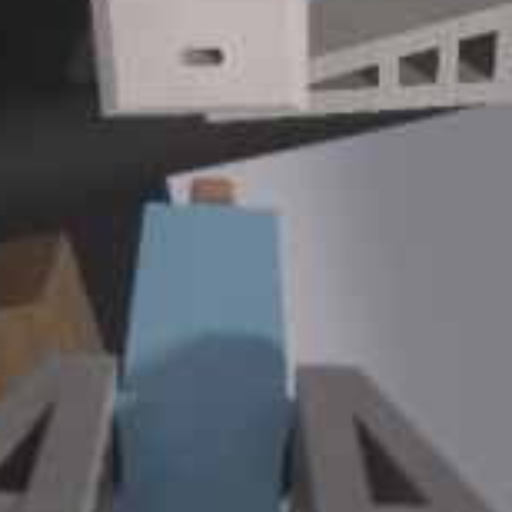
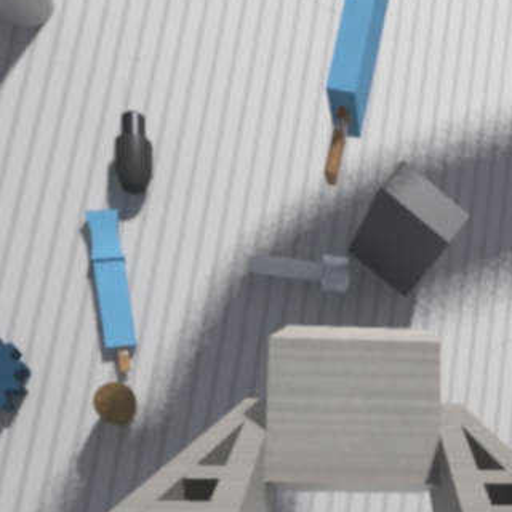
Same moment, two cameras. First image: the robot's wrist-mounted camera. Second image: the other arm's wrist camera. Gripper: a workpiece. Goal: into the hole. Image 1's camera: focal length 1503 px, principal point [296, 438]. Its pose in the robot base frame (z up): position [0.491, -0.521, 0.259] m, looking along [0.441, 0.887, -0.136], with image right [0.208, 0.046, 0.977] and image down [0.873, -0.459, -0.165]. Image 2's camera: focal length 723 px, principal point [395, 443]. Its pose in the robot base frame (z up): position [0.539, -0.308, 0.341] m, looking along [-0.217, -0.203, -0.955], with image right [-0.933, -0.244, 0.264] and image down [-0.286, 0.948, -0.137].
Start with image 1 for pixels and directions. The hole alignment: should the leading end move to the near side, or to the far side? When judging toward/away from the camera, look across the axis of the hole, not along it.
near side
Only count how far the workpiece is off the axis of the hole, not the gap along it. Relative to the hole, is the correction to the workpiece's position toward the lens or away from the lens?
Toward the lens
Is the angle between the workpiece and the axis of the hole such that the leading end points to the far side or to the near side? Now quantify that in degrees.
far side, 10 deg
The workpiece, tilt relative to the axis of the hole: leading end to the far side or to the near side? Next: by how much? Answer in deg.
far side, 10 deg
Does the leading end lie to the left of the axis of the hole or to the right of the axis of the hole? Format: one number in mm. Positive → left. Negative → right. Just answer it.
-1.7
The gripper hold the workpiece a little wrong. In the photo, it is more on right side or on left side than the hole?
Right side
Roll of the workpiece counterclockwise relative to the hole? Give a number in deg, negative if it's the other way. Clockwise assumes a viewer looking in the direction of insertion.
-4
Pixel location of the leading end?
[212, 185]
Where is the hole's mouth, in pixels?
[200, 57]
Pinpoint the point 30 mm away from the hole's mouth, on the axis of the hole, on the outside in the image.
[196, 192]
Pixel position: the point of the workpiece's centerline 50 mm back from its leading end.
[203, 426]
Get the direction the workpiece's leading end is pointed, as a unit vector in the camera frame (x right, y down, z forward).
[-0.03, -0.52, 0.86]
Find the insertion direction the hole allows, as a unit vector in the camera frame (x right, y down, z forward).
[-0.03, -0.66, 0.75]
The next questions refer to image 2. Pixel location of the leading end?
[330, 179]
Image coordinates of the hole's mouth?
[334, 345]
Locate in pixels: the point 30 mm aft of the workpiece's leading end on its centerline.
[365, 9]
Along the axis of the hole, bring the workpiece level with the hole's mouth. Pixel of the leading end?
[326, 342]
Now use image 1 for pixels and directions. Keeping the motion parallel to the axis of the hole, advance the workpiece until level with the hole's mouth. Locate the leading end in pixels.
[215, 66]
